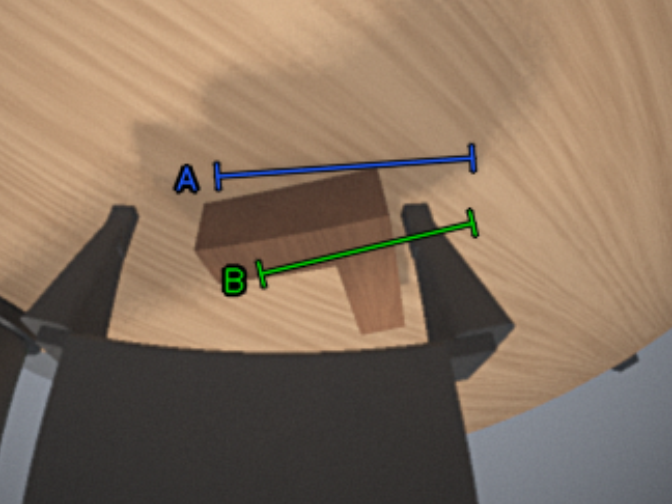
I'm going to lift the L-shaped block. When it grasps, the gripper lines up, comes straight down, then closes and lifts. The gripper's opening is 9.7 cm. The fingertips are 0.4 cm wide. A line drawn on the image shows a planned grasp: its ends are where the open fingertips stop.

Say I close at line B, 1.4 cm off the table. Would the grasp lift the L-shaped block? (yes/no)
yes
